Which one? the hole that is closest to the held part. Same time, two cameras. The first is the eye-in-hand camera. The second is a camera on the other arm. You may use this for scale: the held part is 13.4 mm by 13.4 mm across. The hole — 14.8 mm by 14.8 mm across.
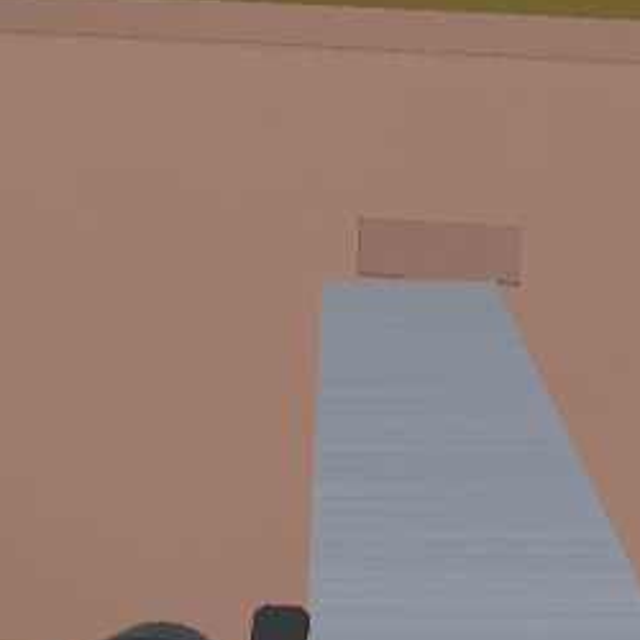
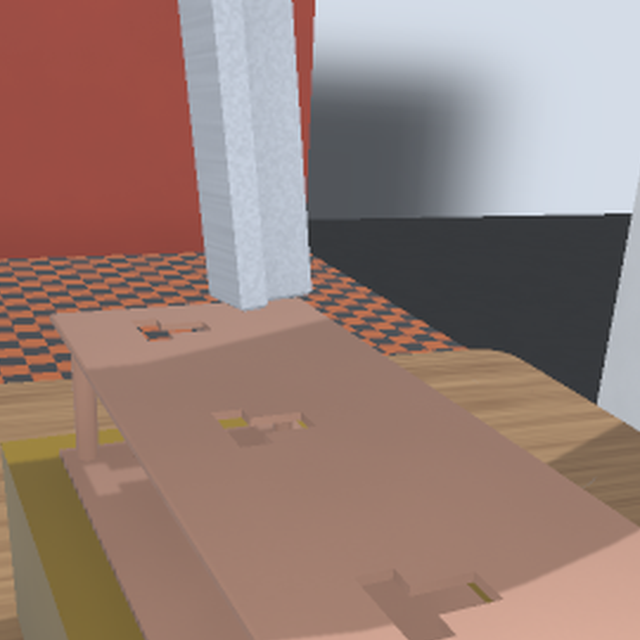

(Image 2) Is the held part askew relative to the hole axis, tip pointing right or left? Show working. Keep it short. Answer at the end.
Tip at (265, 298)
30 mm back along its center line: (248, 91)
If it were straight, that would be at (271, 91)
The difference has a component of 23.9 px left
At about 7.08 px/mm, that's 23.9 / 7.08 = 3.4 mm
Its back end leans asin(3.4 / 30) = 7° that way, so its tip points right
Answer: right
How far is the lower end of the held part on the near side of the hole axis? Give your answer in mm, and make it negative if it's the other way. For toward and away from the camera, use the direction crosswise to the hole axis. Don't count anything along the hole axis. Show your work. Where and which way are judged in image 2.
Image 2: tip at (265, 298), hole at (267, 424)
Image 1: tip at (407, 363), hole at (436, 300)
Let g be the gap along the axis, d the offset away from image 2's camera, and s the offset to the right in image 2
s ≈ -0.9 mm
In image 2 it looks 19.3 mm out along the axis: 0.92 g + 0.39 d = 19.3
In image 1 it looks -1.6 mm across the axis (right is positive): 0.96 d - 0.28 s = -1.6
Solving: g = 21.8 mm, d = -1.9 mm
Answer: 1.9
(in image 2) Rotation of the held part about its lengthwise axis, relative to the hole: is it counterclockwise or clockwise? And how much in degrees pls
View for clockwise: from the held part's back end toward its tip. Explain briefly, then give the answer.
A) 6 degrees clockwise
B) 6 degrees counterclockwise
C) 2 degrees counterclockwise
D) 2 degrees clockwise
Across its tip, its midline runs from (228, 304) to (301, 293)
Matched to the hole, that would run from (228, 304) to (302, 293)
So it's rolled about 2° counterclockwise
Answer: C
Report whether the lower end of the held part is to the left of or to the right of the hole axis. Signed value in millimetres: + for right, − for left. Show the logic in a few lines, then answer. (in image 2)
Tip at (265, 298), hole at (267, 424)
Gap along the axis ≈ 21.8 mm
Pushed straight in, it lands at (262, 428)
Its miss has a component of 5.4 px left
Scale that way ≈ 6.09 px/mm
Offset = 5.4 / 6.09 = 0.9 mm
Answer: -0.9
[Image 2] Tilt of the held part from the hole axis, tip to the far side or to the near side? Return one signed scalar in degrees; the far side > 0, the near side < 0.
-4
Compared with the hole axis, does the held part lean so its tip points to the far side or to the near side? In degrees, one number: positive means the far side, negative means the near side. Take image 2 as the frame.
-4
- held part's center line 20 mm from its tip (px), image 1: (421, 444)
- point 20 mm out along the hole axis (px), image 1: (425, 375)
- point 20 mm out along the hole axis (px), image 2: (271, 307)
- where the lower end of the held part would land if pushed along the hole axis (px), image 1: (422, 283)
